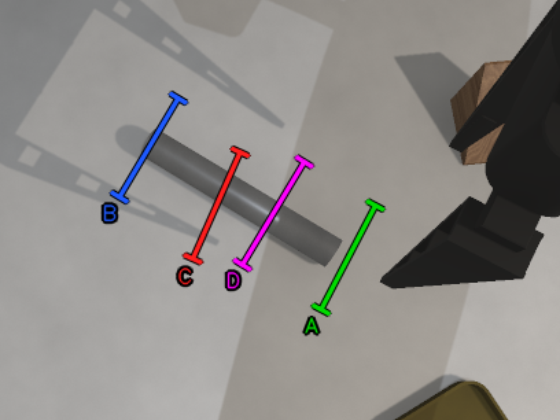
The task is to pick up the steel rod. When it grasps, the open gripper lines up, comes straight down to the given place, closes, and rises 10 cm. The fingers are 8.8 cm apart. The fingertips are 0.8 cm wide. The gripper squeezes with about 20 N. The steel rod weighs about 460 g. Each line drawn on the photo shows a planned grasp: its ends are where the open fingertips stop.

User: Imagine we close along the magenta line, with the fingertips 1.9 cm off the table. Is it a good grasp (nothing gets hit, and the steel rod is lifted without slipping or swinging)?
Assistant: No.
